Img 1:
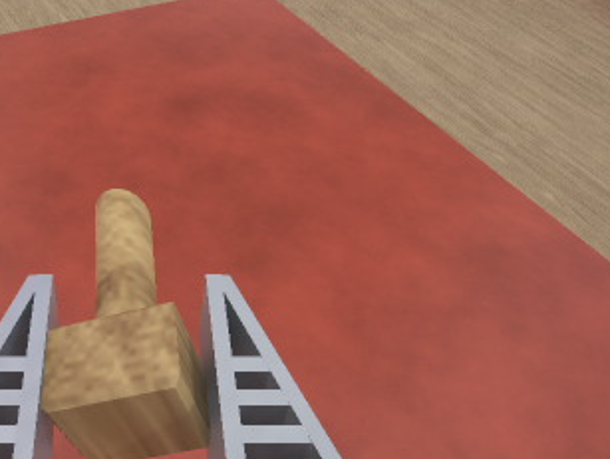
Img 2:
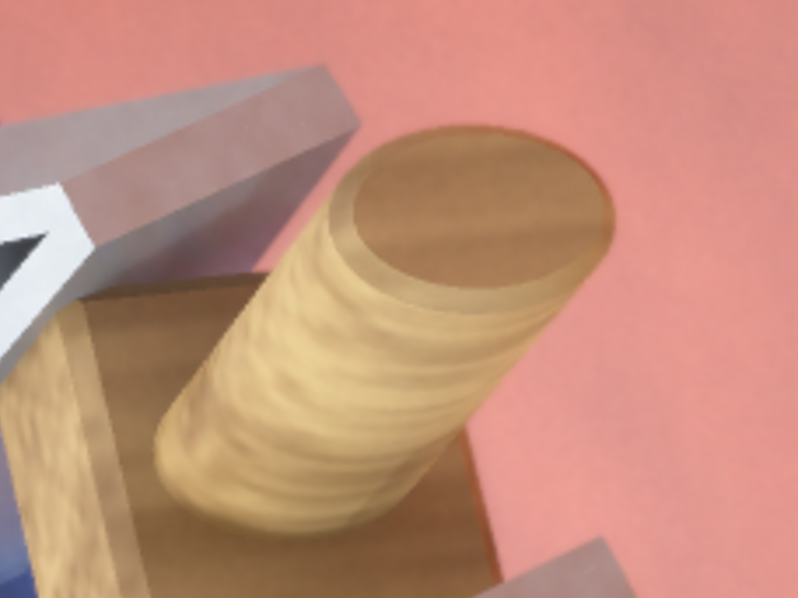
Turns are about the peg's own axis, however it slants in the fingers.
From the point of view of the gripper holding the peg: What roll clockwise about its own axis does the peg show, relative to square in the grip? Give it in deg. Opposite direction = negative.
-18
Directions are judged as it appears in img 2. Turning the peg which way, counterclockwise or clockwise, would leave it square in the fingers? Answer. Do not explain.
Counterclockwise
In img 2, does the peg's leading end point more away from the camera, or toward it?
Toward
